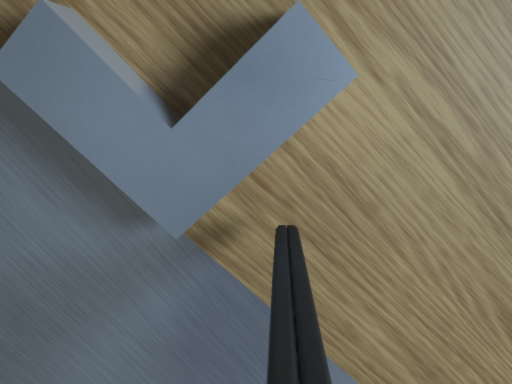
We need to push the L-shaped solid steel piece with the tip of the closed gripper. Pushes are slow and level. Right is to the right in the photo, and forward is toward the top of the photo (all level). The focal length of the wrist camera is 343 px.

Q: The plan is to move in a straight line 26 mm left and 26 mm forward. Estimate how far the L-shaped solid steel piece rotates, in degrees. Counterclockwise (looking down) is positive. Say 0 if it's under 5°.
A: 0

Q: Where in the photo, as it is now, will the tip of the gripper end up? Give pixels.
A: [211, 157]

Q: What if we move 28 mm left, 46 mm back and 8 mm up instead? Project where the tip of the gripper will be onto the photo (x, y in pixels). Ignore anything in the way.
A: [211, 348]
